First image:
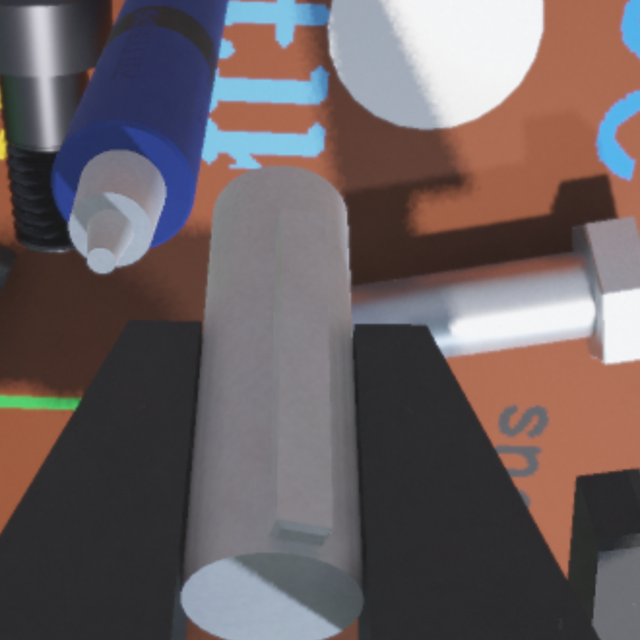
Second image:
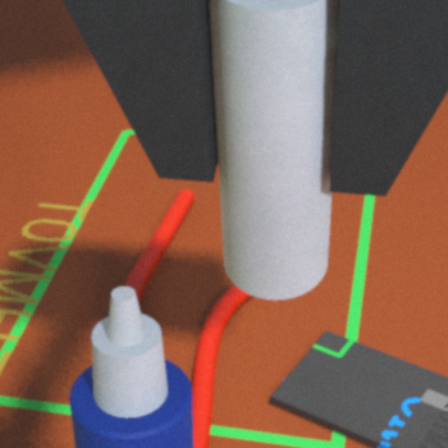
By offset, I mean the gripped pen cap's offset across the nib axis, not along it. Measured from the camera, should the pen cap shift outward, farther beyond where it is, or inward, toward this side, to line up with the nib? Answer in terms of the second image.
Inward

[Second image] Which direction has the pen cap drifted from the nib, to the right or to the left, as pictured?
It has drifted to the right.

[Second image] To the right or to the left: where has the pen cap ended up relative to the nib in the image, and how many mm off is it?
To the right, 23 mm

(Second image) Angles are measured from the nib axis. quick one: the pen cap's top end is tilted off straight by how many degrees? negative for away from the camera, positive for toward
+13°

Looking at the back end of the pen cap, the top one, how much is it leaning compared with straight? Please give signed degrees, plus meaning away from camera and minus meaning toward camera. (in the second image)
-13°

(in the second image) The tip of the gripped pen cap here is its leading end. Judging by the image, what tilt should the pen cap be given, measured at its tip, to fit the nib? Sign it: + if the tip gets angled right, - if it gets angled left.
-2°

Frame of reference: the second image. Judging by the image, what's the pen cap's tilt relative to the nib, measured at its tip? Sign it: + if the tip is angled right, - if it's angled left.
2°
